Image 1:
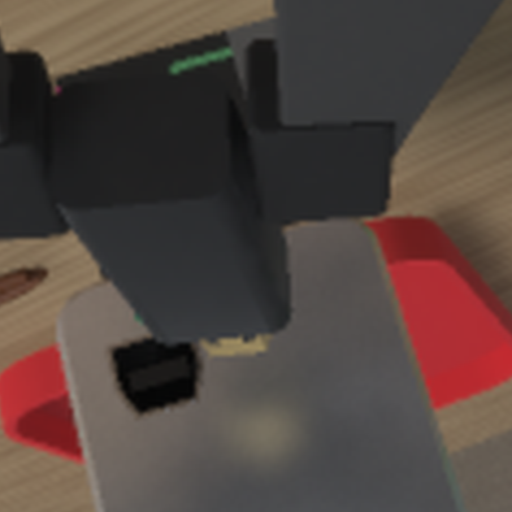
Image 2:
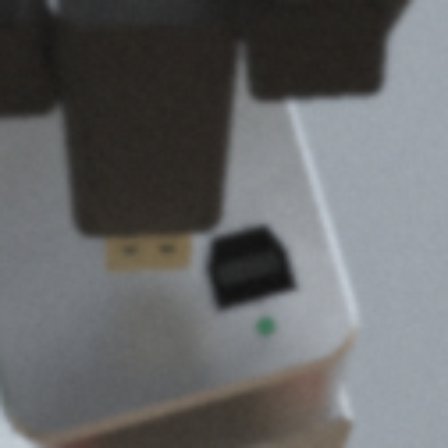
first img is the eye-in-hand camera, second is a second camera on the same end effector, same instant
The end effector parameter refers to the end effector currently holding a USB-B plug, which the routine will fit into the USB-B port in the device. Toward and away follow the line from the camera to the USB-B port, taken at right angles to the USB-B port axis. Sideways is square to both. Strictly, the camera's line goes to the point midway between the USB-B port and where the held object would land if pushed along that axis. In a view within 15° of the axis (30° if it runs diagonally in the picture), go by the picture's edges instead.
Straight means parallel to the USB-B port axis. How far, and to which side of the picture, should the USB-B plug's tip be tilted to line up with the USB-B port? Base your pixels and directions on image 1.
3° to the left
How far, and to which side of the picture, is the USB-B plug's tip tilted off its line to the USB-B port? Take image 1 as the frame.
3° to the right
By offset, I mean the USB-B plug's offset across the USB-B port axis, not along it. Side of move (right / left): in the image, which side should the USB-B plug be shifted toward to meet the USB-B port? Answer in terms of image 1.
Left
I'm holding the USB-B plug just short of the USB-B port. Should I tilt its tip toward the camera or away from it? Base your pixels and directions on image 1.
Toward the camera.
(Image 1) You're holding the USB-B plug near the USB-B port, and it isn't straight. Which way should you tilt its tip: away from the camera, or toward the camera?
toward
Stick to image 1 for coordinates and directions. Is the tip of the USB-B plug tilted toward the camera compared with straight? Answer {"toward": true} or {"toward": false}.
{"toward": false}
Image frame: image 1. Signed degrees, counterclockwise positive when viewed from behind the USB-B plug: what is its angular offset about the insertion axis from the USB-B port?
-12
